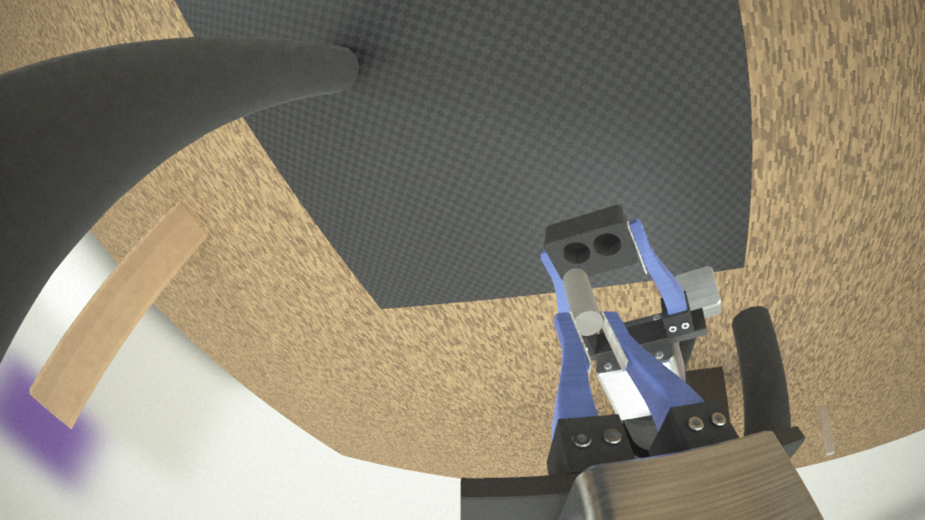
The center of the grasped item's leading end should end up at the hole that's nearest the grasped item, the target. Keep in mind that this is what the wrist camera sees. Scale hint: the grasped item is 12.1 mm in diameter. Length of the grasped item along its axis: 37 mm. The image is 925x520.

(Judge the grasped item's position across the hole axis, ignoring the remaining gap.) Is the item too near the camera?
Yes
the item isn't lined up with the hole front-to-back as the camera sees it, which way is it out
forward, toward the camera
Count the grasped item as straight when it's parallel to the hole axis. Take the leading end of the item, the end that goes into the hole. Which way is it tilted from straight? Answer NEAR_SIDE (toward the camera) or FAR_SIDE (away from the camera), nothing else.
FAR_SIDE
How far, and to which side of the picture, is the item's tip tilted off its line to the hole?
10.0° to the left
